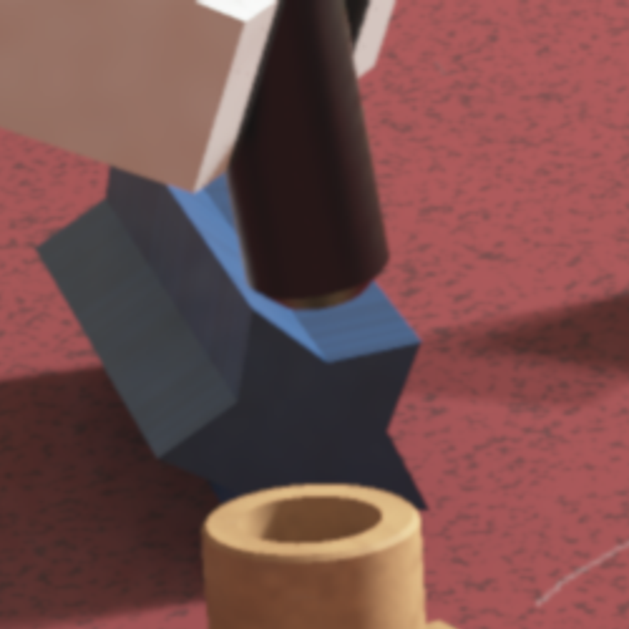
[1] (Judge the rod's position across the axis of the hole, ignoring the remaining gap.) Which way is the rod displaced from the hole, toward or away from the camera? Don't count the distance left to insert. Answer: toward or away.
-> toward
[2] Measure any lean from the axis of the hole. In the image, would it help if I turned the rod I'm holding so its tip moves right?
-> No
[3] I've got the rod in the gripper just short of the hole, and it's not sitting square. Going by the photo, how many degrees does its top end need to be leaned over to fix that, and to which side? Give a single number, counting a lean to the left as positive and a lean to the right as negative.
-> -6.9°
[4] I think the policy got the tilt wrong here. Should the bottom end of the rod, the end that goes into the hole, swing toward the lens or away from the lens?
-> toward
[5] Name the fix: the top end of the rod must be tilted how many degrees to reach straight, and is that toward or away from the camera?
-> 7.2 degrees away from the camera
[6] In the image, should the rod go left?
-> Yes
